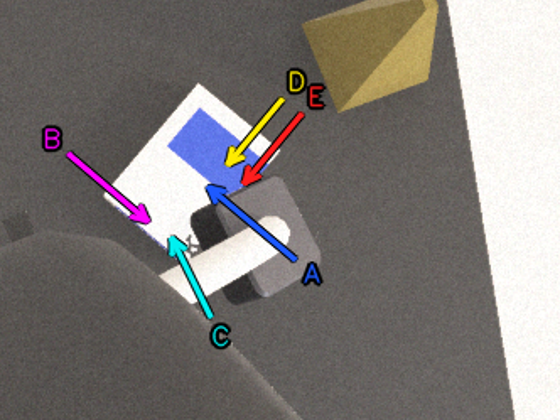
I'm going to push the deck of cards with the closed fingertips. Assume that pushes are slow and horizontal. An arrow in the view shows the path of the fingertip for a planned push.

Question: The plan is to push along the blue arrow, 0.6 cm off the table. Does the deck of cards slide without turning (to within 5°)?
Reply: Yes
